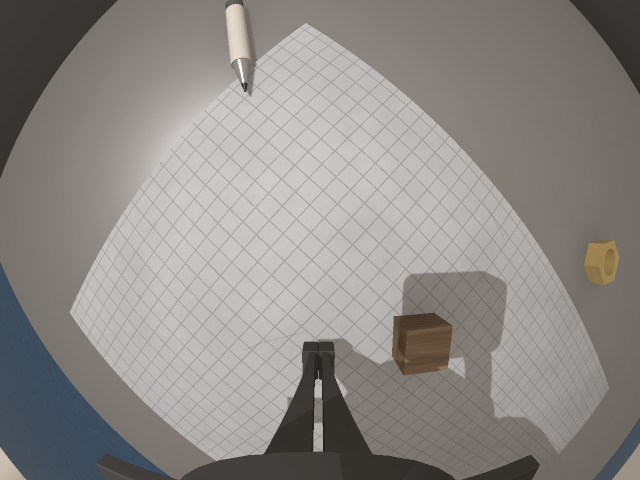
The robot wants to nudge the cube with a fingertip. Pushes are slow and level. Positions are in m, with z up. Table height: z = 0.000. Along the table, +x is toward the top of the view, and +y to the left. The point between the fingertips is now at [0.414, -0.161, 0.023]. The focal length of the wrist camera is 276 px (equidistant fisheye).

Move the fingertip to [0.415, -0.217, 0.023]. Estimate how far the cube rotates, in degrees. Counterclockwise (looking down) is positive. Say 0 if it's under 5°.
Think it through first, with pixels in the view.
The push goes from [318, 355] to [412, 349].
In the view, it goes mostly right.
The center of mass is at [420, 342]. Projected to the push's height, it's at [425, 347].
The push's line passes through the center of mass.
Pushing right, through the center of mass, slides it with almost no turn.
Answer: 0

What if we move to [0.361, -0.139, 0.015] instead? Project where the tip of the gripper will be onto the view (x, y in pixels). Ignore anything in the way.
[287, 416]
